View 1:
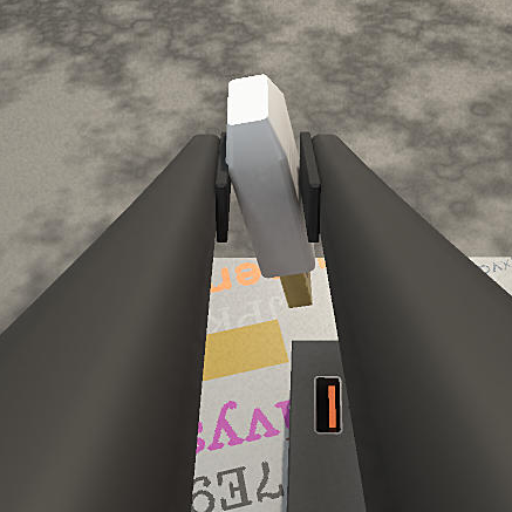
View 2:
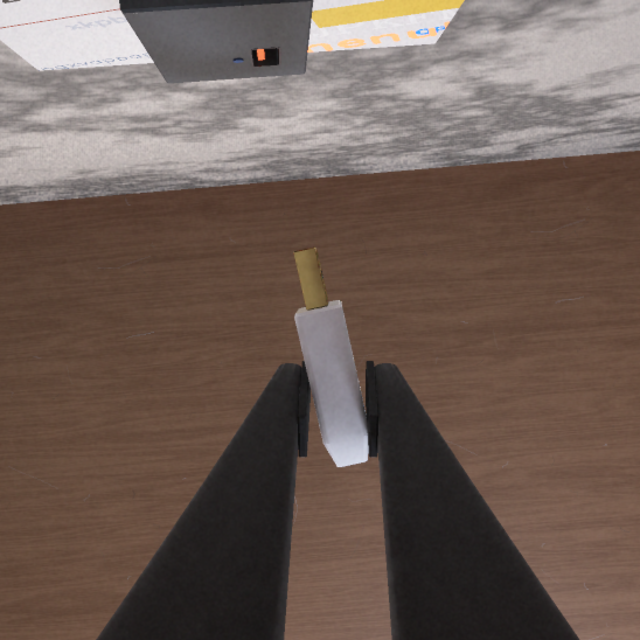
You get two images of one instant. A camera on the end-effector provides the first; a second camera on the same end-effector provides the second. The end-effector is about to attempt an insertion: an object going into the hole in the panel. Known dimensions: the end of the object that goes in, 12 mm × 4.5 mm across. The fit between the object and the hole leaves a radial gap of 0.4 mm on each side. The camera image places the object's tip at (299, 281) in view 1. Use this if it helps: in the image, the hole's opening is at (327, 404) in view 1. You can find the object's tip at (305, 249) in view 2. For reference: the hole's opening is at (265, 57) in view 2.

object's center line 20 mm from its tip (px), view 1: (278, 208)
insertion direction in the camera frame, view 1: [0.08, 0.79, 0.60]
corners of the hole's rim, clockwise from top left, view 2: (251, 49), (278, 47), (279, 64), (253, 66)
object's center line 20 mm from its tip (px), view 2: (326, 344)
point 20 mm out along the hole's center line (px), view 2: (275, 161)
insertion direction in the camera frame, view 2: [-0.08, -0.99, -0.11]
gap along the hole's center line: 38 mm
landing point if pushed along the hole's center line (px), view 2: (288, 59)
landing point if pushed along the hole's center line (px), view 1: (307, 392)
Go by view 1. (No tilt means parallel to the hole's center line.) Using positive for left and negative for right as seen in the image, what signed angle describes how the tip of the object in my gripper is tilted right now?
-7.7°
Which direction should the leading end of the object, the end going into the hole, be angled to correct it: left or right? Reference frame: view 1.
left
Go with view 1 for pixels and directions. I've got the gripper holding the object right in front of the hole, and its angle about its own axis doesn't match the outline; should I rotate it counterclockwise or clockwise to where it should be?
Rotate it 3.9° clockwise.
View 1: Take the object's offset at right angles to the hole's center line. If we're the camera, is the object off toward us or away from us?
away from us
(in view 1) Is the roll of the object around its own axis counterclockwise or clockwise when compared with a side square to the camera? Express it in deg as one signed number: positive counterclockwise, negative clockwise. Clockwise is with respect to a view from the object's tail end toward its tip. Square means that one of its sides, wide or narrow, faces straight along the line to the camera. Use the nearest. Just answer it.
-9.8
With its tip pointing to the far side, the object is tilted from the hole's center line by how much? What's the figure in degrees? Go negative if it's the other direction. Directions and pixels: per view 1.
-0.5
